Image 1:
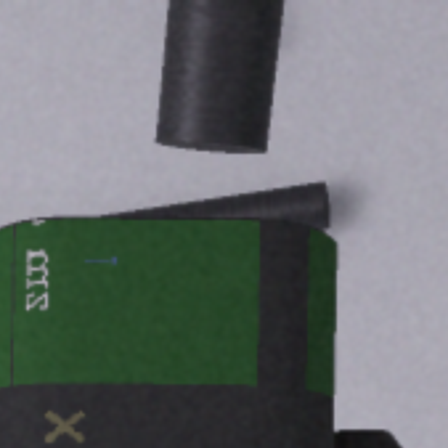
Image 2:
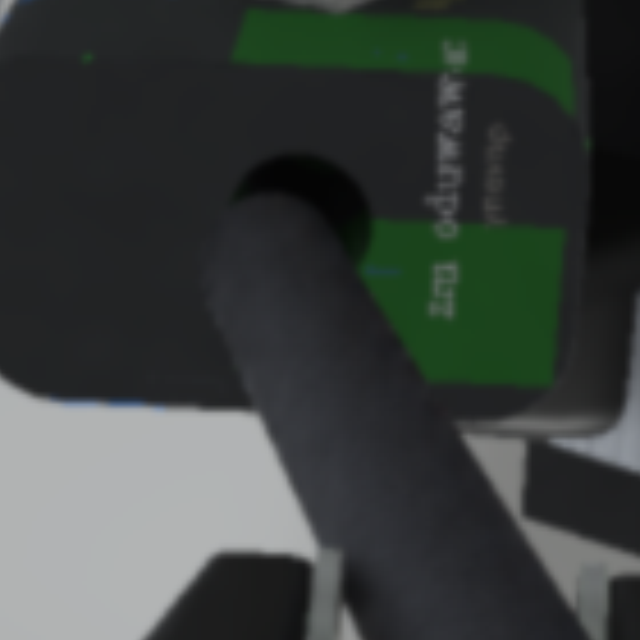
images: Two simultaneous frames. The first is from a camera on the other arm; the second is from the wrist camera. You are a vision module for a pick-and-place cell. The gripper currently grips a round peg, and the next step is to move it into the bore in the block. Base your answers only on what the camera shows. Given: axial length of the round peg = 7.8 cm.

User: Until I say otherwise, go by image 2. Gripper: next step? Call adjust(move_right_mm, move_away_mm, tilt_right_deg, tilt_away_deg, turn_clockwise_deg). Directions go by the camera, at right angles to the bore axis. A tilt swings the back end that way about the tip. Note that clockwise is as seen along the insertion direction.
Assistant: adjust(1.4, 1.8, -14, 8, 0)

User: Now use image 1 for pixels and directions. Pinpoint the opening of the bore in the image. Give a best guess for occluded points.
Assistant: (182, 290)

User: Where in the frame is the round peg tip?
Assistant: (211, 147)

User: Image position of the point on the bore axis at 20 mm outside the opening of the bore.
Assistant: (187, 37)

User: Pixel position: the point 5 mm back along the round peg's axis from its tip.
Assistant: (218, 80)

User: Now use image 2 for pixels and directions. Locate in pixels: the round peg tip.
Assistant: (268, 266)

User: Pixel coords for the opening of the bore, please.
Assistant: (300, 224)

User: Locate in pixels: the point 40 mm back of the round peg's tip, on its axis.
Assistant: (416, 539)

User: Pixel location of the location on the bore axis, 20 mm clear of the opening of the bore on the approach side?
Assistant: (271, 355)

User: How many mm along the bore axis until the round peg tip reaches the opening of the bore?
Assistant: 11.7 mm

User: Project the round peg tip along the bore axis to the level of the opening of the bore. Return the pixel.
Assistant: (286, 194)

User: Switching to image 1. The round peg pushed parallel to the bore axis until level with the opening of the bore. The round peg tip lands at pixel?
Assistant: (208, 294)
